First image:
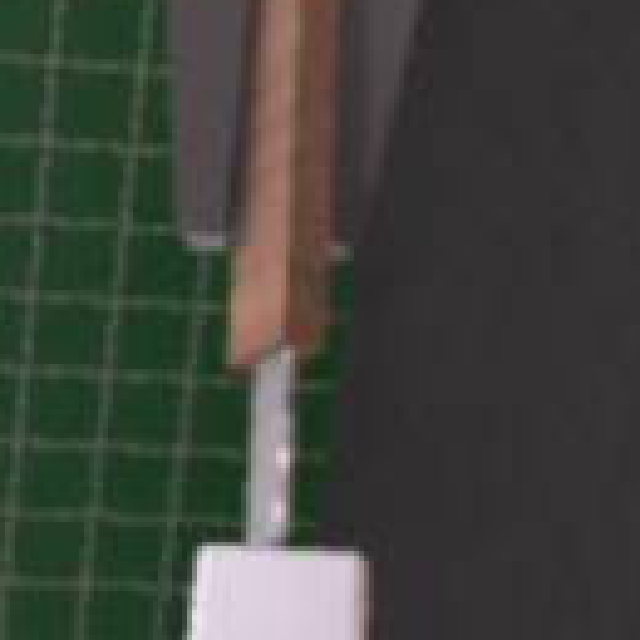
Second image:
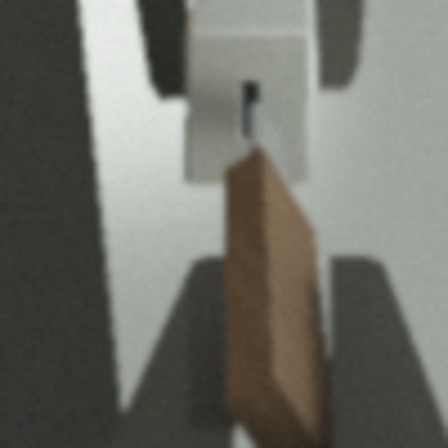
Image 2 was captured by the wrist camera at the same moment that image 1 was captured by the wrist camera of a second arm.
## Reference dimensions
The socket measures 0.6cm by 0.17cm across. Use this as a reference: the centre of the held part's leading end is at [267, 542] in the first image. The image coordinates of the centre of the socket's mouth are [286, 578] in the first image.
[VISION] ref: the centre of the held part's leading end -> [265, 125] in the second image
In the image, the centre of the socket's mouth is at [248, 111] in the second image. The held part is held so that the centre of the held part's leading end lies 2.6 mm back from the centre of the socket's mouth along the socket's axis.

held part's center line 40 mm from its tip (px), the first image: [290, 57]
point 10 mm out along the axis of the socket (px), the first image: [297, 448]
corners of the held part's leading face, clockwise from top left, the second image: [247, 105], [256, 100], [284, 145], [275, 150]
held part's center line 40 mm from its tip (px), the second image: [280, 376]
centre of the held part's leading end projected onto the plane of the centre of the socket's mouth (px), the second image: [266, 111]
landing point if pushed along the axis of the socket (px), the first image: [264, 577]
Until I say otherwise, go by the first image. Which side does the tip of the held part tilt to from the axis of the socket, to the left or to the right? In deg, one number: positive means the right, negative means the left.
2
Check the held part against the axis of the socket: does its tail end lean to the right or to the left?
left
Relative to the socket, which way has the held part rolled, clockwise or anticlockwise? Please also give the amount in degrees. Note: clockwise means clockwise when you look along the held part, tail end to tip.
anticlockwise, 31 degrees
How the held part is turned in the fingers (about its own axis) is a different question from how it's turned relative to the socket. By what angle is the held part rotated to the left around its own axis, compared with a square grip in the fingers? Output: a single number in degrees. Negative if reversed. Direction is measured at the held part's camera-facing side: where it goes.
-31
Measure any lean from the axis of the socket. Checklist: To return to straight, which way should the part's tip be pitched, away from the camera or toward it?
The tip should be pitched 4° toward the camera.
